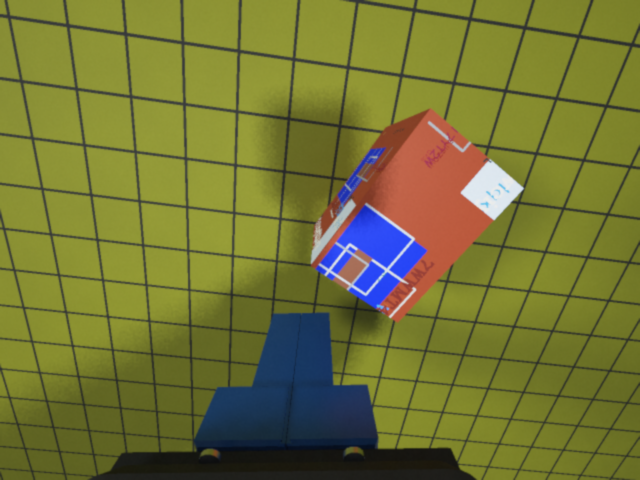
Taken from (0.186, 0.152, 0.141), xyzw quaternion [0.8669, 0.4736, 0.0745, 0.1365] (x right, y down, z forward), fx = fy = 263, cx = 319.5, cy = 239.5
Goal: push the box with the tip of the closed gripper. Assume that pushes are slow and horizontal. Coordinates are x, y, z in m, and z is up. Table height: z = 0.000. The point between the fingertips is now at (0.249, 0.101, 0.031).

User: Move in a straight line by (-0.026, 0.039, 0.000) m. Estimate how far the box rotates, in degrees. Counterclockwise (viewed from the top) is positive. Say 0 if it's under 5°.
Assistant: -7

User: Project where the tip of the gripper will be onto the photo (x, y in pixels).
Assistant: (342, 243)

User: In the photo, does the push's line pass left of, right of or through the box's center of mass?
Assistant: Left of it

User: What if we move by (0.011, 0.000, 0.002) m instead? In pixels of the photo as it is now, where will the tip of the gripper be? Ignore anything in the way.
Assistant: (313, 344)

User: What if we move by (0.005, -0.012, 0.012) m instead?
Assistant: (284, 361)

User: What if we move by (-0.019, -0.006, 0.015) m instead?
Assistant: (262, 322)

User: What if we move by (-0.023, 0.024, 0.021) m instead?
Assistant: (315, 287)

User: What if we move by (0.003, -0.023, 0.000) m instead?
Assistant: (268, 351)

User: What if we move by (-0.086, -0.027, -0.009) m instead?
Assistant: (149, 205)
